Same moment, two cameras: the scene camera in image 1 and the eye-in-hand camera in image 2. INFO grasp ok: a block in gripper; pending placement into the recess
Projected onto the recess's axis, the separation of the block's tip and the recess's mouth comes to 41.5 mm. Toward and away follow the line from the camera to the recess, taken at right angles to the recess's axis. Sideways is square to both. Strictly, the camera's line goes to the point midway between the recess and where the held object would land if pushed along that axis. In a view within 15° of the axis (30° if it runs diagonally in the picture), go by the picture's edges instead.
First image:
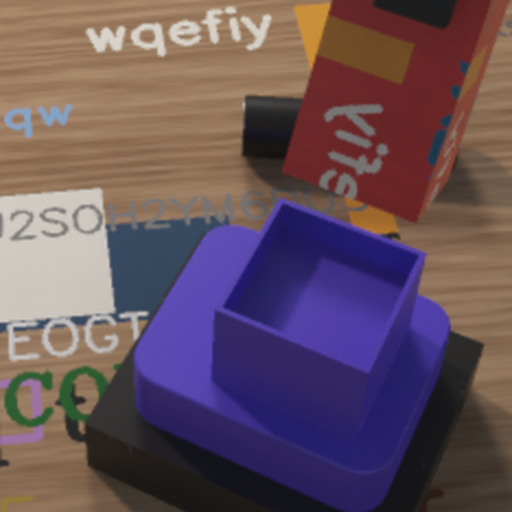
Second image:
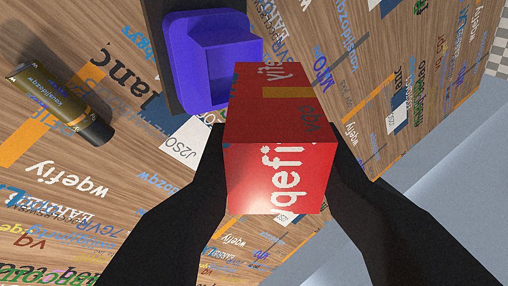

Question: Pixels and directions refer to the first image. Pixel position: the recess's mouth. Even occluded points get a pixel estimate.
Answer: (322, 280)
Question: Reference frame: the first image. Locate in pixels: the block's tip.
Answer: (366, 176)
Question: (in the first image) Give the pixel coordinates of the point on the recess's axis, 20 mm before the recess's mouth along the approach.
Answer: (329, 230)
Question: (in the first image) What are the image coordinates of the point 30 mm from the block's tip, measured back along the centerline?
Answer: (406, 52)
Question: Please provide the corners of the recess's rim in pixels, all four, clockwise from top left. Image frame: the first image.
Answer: (282, 203), (419, 255), (365, 366), (222, 307)
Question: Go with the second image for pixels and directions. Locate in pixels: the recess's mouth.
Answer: (235, 74)
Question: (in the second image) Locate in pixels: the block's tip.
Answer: (266, 91)
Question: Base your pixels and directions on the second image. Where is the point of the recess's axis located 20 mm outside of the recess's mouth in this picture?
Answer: (250, 86)
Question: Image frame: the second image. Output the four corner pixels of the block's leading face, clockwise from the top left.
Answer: (235, 61), (300, 61), (293, 117), (238, 117)
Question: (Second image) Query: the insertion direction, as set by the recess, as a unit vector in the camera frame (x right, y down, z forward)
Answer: [-0.47, -0.55, 0.69]
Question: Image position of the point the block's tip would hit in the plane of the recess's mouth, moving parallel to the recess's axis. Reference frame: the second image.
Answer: (233, 65)
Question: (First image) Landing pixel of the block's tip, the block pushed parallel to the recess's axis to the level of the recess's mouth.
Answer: (348, 285)
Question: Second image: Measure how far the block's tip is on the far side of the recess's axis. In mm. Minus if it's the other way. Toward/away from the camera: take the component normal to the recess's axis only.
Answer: -5.5
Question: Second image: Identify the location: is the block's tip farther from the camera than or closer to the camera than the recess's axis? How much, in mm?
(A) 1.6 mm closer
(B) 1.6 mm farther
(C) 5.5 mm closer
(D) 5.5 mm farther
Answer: C
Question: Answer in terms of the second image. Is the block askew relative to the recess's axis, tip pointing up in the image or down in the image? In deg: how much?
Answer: Up, 18°
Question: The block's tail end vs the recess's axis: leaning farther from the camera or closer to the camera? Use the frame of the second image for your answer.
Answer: Closer
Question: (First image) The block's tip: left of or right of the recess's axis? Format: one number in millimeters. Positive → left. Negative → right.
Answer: -6.5
